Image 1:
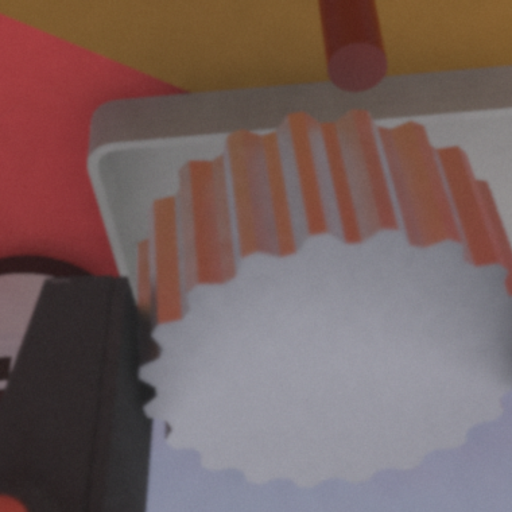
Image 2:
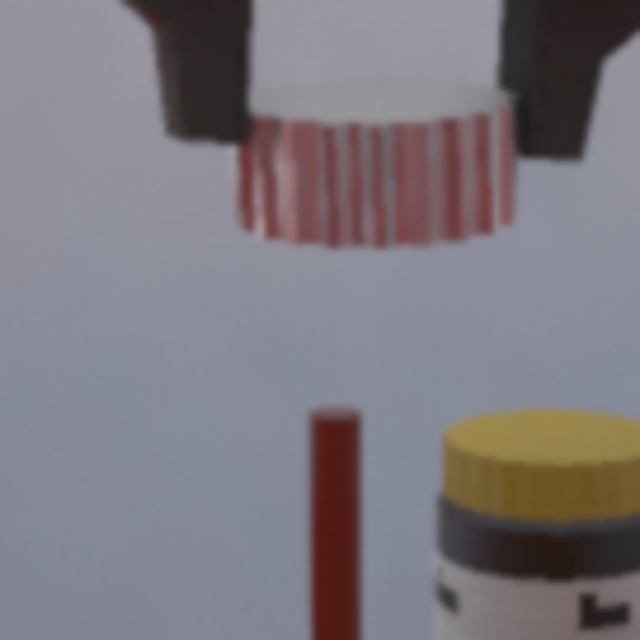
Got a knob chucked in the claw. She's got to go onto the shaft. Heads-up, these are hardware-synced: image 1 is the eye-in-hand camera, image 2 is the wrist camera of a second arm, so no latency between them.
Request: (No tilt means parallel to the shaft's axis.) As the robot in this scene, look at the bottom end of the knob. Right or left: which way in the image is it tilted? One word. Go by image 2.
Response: right
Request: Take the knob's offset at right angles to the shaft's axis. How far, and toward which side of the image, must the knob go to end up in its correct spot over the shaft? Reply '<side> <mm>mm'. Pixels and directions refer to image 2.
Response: left 5mm
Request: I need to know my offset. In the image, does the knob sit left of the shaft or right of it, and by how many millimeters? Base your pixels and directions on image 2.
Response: Right of it, 5 mm
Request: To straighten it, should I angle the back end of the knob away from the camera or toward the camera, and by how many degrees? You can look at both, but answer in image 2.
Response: Away from the camera, 4 degrees
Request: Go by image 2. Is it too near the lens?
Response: No
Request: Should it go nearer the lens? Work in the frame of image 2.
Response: Yes
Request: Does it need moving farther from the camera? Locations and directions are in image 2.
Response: No.
